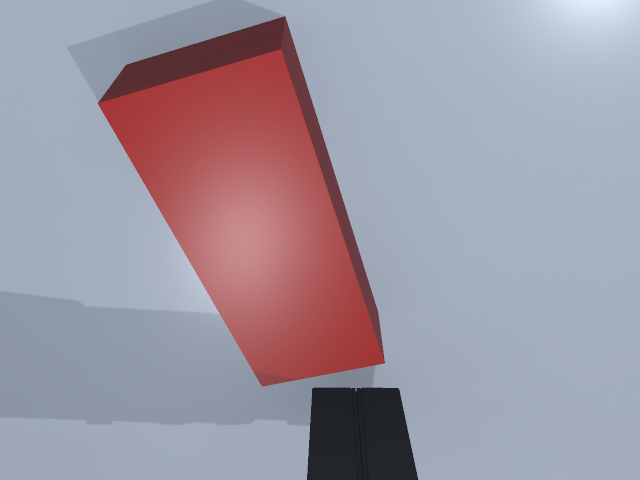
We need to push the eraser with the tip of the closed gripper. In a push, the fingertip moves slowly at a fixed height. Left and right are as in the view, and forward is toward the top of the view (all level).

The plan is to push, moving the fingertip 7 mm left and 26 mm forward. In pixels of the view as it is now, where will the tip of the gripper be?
(320, 338)

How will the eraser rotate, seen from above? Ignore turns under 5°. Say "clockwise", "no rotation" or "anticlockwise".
no rotation

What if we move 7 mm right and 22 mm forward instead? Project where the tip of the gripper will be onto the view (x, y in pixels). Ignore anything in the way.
(392, 353)
